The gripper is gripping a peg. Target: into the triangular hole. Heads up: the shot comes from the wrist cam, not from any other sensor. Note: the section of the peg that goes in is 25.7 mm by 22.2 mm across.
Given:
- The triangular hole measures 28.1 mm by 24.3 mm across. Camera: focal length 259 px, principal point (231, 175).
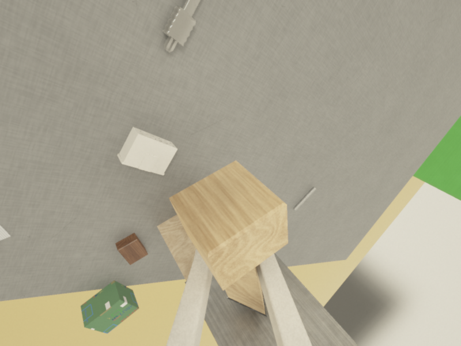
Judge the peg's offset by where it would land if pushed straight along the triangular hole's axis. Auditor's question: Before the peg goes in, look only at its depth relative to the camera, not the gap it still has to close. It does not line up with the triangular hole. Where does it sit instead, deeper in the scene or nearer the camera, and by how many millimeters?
Nearer the camera, 4.0 mm
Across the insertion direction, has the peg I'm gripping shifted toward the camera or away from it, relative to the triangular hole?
It has shifted toward the camera.
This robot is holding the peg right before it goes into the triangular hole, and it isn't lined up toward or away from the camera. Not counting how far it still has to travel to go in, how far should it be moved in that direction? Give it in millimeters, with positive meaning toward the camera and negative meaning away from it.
-4.0 mm
